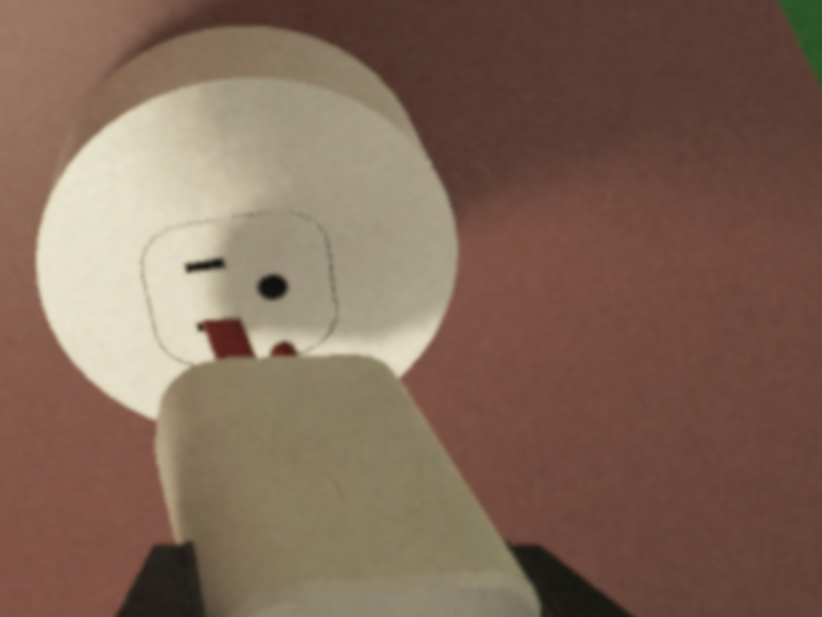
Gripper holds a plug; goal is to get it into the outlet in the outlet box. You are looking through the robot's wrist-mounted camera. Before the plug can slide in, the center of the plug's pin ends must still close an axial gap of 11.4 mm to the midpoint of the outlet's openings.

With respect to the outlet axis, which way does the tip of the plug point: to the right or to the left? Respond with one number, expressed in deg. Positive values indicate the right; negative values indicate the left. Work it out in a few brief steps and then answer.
Tip at (247, 352)
50 mm back along its center line: (340, 572)
If it were straight, that would be at (269, 586)
The difference has a component of 72.5 px to the right
At about 8.12 px/mm, that's 72.5 / 8.12 = 8.9 mm
Its rear end leans asin(8.9 / 50) = 10° that way, so its tip points to the left
Answer: -10

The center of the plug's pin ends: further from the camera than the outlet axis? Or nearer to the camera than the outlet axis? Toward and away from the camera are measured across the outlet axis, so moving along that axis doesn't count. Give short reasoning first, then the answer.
Tip at (247, 352), outlet at (239, 291)
Gap along the axis ≈ 11.4 mm
Pushed straight in, it lands at (244, 314)
Its miss has a component of 23.1 px further from the camera
Scale that way ≈ 4.73 px/mm
Offset = 23.1 / 4.73 = 4.9 mm
Answer: further

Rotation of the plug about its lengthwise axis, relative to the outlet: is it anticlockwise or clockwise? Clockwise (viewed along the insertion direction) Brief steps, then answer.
Across its tip, its midline runs from (200, 354) to (295, 350)
Matched to the outlet, that would run from (200, 363) to (295, 341)
So it's rolled about 13° clockwise
Answer: clockwise

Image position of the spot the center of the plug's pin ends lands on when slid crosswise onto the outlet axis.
(242, 328)
